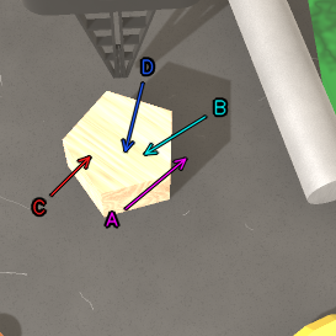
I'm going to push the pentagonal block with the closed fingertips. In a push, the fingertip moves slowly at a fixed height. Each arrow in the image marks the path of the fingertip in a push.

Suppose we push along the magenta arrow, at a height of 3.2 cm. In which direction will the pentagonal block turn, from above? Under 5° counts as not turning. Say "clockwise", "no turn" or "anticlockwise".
anticlockwise
